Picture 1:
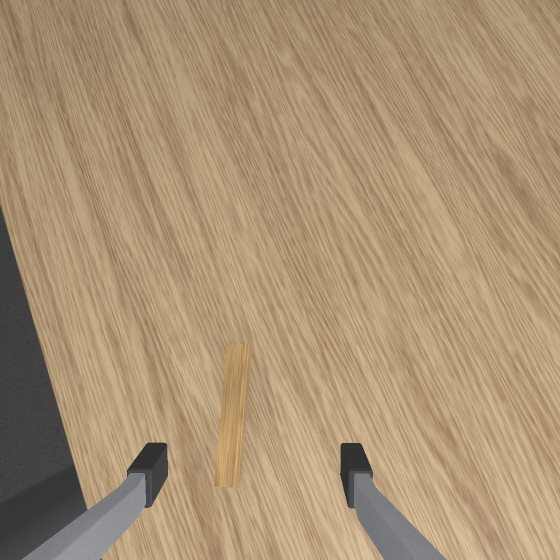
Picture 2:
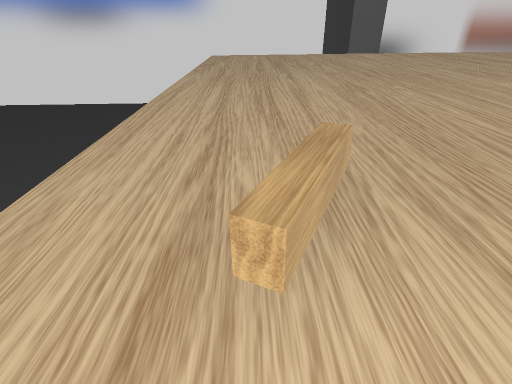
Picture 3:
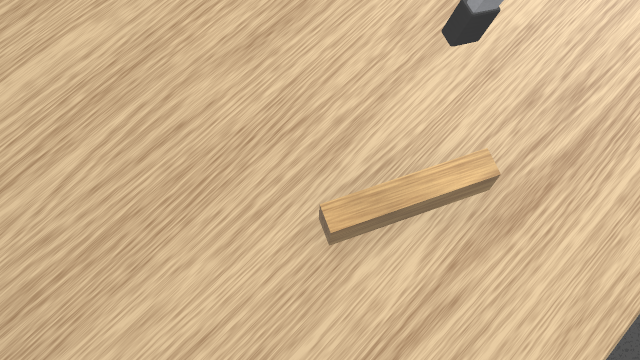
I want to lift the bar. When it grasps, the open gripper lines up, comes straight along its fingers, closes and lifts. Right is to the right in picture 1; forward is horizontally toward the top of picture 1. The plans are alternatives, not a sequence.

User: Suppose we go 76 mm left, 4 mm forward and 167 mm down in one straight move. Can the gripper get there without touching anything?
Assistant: Yes.

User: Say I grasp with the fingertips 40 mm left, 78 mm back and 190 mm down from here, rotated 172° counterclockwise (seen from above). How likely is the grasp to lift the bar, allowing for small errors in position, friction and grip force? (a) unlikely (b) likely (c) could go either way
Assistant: b

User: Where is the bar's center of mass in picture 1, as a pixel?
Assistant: (234, 410)
